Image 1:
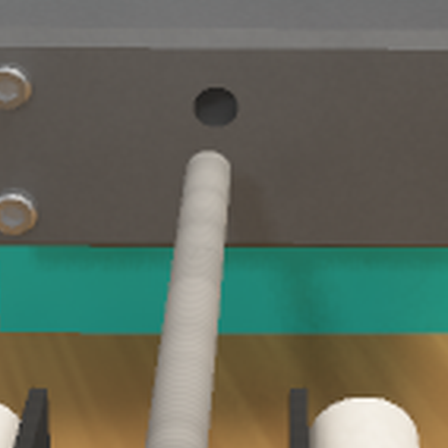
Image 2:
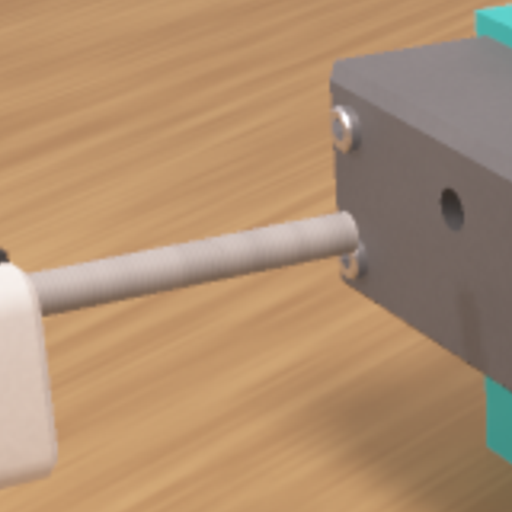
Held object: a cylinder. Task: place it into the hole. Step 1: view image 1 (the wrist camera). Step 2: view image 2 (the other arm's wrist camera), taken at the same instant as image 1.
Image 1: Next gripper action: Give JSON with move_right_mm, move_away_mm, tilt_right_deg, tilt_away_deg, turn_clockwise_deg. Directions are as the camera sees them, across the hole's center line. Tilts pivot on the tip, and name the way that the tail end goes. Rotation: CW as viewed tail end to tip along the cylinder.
{"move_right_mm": 0.0, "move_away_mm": -0.1, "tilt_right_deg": 0, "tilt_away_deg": 0, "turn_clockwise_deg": 0}
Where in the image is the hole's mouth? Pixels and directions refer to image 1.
[215, 107]
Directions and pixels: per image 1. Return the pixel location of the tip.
[208, 171]
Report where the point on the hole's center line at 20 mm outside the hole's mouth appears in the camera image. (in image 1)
[202, 222]
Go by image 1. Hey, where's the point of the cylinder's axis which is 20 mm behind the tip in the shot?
[192, 311]
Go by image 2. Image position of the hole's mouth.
[452, 210]
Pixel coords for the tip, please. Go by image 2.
[348, 232]
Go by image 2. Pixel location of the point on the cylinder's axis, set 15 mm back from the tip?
[209, 260]
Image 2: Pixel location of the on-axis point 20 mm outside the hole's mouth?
[273, 246]
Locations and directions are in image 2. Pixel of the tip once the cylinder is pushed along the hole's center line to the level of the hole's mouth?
[452, 211]
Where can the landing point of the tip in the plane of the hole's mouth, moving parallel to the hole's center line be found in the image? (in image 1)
[215, 108]
